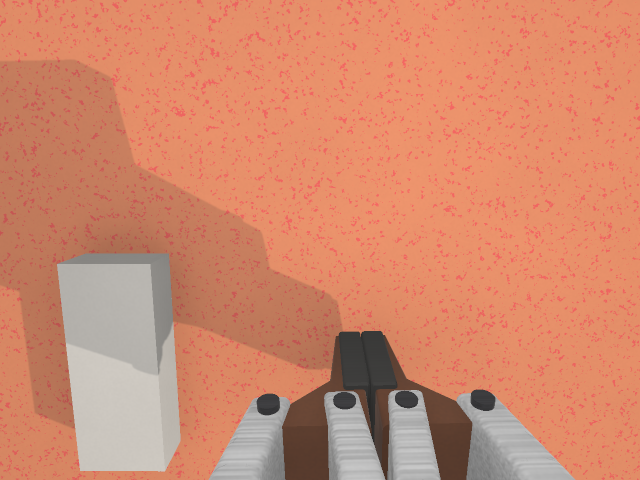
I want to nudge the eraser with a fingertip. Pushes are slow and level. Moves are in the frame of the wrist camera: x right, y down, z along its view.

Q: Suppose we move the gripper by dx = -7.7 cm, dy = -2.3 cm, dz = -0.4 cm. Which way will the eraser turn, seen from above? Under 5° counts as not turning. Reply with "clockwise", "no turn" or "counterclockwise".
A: counterclockwise

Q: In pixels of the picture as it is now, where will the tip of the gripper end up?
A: (70, 281)

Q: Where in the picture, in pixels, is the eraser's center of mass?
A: (125, 361)

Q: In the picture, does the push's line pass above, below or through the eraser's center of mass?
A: Above it

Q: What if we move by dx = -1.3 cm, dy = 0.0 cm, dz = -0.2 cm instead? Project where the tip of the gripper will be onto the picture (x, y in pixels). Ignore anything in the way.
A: (311, 366)

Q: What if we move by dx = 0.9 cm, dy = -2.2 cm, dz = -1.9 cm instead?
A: (407, 290)

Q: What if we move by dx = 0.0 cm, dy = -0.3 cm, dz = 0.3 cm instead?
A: (359, 350)

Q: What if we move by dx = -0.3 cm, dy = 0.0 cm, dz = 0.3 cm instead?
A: (349, 361)

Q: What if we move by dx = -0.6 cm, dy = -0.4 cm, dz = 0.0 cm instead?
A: (337, 349)
